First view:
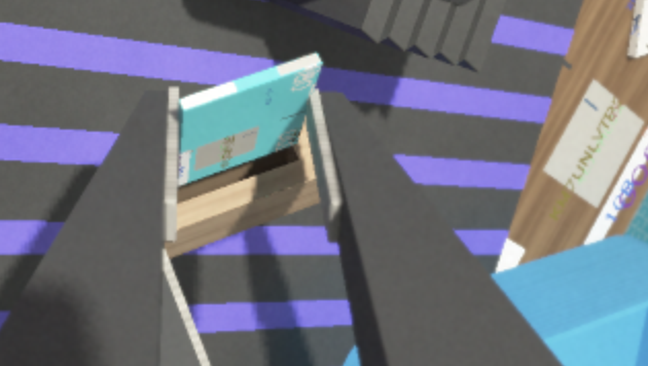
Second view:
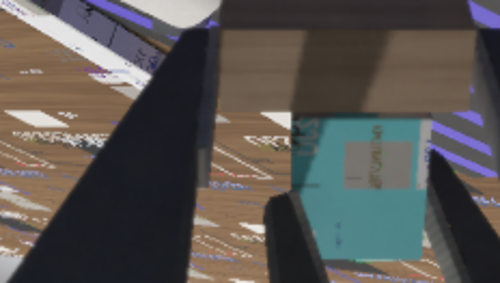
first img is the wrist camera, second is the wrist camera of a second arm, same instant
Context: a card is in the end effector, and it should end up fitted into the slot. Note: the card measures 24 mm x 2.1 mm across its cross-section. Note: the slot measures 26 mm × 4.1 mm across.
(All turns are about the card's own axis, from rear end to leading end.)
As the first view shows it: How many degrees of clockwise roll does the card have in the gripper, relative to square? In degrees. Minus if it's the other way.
-22
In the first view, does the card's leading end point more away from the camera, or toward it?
Away
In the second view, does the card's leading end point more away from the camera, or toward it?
Toward
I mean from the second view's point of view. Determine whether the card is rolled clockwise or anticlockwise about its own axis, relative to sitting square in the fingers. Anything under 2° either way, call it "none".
Clockwise
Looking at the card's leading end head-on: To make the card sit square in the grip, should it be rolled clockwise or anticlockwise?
Anticlockwise
